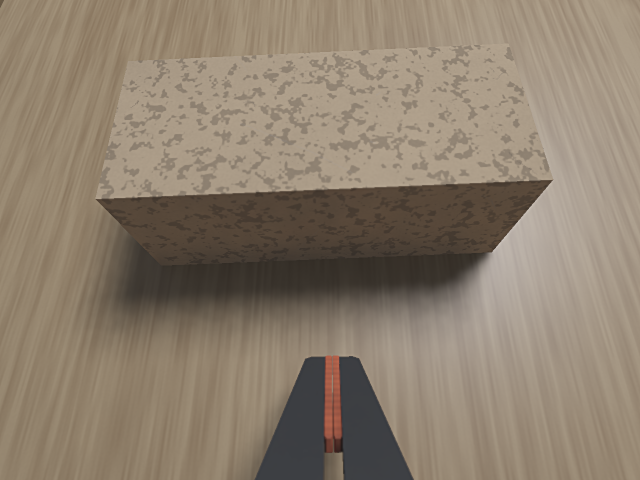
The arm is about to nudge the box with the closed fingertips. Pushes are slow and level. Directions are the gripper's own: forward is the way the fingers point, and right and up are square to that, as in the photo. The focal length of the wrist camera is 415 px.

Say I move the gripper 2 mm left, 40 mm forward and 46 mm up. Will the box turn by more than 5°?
No.
